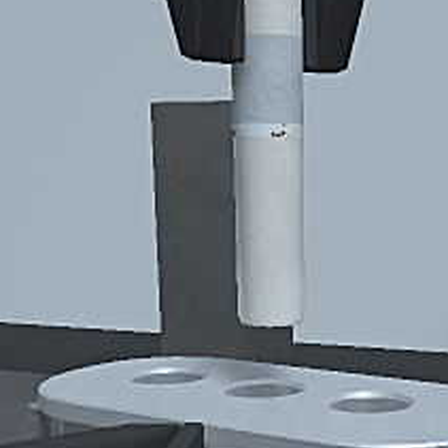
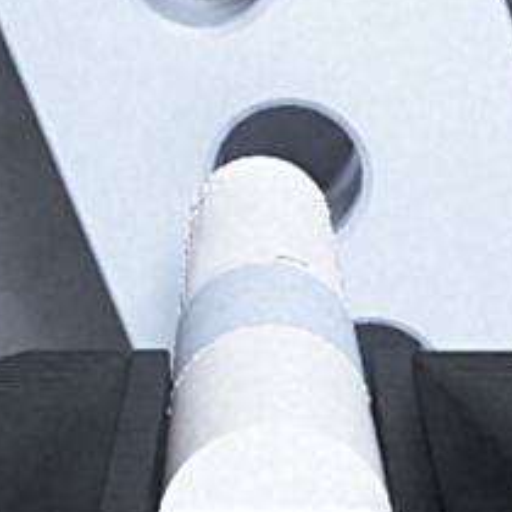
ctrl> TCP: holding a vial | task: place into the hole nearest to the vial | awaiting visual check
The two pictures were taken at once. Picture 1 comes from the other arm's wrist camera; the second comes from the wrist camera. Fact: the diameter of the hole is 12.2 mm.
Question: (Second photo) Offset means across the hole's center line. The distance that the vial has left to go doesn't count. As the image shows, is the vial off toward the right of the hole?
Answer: No
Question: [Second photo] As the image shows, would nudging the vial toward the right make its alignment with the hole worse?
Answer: No
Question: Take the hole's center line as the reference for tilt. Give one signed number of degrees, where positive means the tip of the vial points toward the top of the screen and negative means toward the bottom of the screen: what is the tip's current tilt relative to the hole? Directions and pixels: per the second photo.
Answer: -2
